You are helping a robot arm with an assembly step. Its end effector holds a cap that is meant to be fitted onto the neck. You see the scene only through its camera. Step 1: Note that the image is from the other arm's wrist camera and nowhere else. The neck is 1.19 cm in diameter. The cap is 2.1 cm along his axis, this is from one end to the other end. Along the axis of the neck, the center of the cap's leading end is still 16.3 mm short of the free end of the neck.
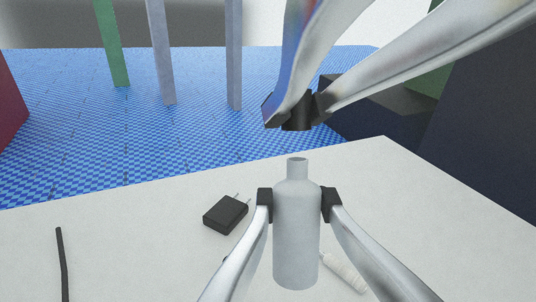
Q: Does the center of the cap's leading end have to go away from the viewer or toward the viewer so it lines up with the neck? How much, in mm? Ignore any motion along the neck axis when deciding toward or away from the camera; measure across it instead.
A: Unclear from this view: probably between 1.0 mm toward and 10.0 mm away. A closer look or another angle would help.
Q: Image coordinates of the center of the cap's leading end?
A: [296, 129]
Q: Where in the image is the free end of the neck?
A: [297, 159]
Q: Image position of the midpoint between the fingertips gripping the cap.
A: [290, 115]
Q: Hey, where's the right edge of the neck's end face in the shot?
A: [308, 159]
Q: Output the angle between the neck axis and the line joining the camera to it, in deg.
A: 77.0°
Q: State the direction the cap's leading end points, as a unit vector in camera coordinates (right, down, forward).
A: [0.02, 0.98, 0.17]
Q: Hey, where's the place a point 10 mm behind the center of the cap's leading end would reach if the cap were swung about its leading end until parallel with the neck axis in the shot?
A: [296, 110]
